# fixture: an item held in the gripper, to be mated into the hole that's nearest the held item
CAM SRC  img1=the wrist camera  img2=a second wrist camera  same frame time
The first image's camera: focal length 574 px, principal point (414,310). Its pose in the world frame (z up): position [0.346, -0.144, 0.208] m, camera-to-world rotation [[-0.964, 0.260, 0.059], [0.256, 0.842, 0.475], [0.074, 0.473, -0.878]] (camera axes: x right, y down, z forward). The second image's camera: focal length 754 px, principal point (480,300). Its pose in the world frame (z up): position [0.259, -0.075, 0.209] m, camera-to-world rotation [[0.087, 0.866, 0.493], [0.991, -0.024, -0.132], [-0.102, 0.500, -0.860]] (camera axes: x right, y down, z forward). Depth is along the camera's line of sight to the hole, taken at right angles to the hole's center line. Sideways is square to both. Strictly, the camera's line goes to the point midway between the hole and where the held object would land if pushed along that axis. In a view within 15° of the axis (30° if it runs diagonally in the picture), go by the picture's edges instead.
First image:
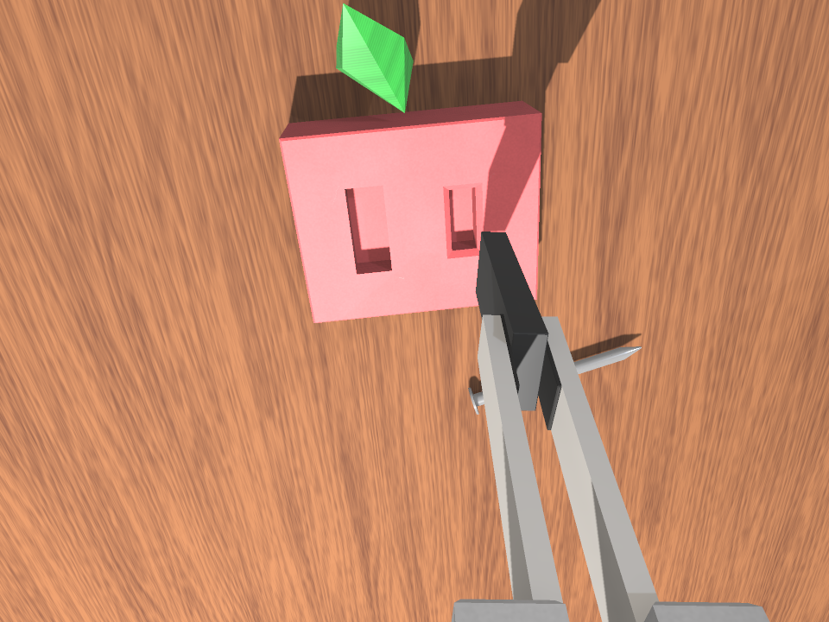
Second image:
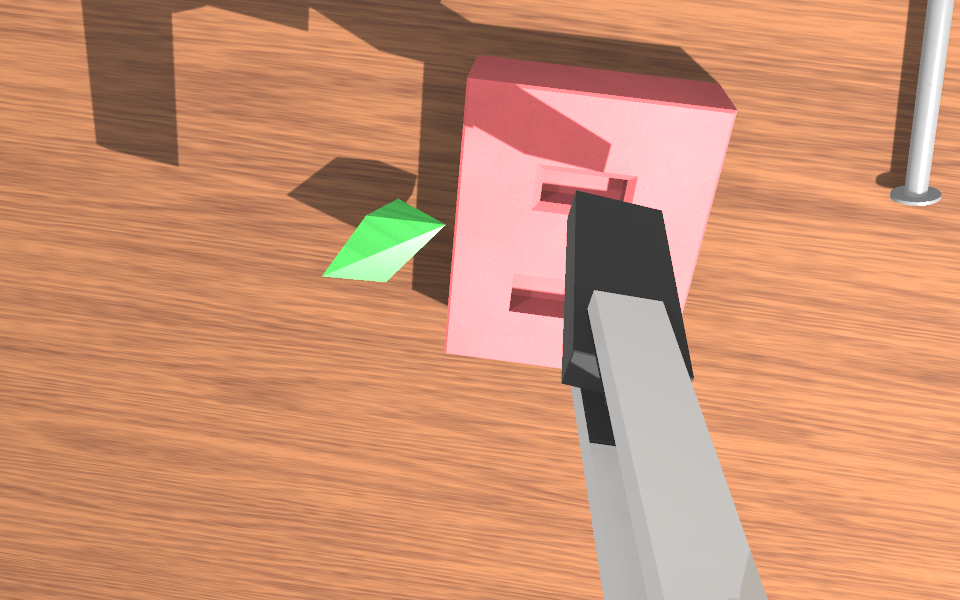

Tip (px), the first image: (490,262)
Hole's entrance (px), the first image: (464,221)
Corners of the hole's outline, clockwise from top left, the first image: (449,191), (476,189), (478,250), (452,252)
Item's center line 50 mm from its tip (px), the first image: (517,349)
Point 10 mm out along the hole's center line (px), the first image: (468,232)
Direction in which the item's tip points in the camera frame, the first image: [-0.01, -0.47, 0.88]
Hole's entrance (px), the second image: (583,193)
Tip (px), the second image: (614,213)
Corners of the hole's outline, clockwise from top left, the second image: (544,172), (628,182), (621,214), (539,204)
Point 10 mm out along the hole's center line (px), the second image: (584,208)
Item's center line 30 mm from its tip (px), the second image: (619,284)
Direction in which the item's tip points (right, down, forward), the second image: [0.11, -0.55, 0.83]
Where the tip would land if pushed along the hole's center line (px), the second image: (609,179)
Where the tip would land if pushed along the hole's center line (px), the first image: (478,237)
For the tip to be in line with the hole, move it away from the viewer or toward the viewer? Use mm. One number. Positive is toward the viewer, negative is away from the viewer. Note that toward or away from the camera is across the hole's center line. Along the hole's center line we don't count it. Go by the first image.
+7.2
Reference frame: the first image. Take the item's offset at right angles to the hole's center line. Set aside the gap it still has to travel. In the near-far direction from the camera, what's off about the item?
It's too far from the camera.
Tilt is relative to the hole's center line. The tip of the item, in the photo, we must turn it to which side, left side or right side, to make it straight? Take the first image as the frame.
left
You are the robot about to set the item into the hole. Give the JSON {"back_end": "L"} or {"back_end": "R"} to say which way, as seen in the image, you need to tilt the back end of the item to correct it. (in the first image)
{"back_end": "R"}
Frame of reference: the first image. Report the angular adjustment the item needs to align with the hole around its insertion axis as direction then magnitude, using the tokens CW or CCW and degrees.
CCW 6.5
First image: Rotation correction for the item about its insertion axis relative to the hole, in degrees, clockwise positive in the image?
-6.5
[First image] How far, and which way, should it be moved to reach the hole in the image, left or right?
2.1 mm left
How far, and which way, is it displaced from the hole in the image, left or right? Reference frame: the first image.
2.1 mm right
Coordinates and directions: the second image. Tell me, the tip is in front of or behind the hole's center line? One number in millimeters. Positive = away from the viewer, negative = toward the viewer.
-3.0
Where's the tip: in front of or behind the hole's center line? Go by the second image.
In front
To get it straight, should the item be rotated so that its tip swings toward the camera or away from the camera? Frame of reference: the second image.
Away from the camera
